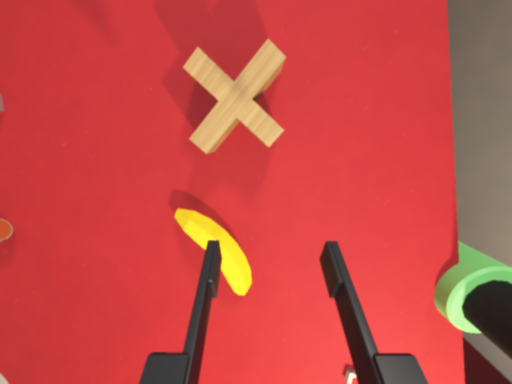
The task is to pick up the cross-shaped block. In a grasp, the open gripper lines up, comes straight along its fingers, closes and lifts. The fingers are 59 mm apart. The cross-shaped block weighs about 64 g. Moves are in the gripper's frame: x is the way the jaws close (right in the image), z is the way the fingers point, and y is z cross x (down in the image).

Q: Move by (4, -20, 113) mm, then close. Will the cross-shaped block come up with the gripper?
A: No
